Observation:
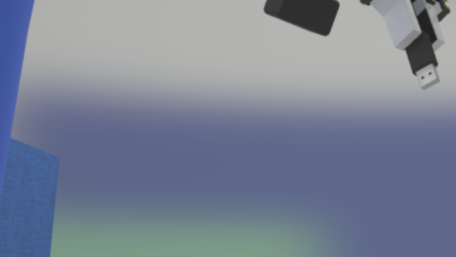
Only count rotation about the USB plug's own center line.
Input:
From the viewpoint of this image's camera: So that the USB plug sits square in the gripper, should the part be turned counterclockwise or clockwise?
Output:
counterclockwise
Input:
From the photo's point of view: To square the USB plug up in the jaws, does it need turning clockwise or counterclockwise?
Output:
counterclockwise
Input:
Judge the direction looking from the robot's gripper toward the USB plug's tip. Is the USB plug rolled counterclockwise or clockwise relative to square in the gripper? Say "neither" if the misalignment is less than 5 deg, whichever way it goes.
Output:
counterclockwise
